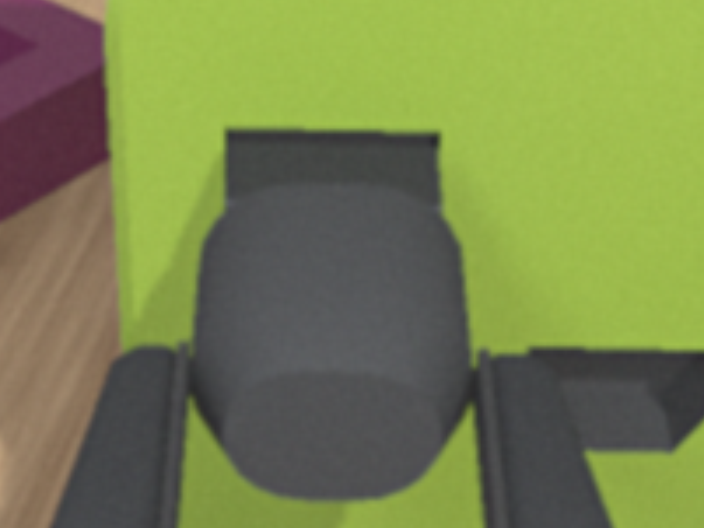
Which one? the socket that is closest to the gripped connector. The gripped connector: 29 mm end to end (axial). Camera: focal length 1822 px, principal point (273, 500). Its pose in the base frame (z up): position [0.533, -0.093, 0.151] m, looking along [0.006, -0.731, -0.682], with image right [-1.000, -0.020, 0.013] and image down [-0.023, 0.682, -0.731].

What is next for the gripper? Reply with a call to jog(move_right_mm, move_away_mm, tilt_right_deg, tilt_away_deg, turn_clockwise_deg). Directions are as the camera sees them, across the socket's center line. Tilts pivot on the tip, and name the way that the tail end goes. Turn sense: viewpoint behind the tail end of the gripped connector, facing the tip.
jog(0.0, 0.0, 0, 0, 0)
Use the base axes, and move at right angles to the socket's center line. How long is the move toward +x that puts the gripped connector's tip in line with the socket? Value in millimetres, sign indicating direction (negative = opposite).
0.0
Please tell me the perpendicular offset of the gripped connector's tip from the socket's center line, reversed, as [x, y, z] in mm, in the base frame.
[0.0, 0.0, 0.0]
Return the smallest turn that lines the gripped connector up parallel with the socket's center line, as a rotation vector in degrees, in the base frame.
[0, 0, 0]
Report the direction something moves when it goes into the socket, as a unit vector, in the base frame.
[0.00, -1.00, 0.00]
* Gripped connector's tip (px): (330, 204)
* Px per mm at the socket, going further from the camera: 10.2
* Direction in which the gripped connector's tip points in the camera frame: [0.02, -0.68, 0.73]
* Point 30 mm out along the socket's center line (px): (331, 430)
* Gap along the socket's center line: 1.5 mm
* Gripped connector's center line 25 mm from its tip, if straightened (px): (331, 399)
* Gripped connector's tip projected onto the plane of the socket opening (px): (330, 193)
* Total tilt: 0.0°
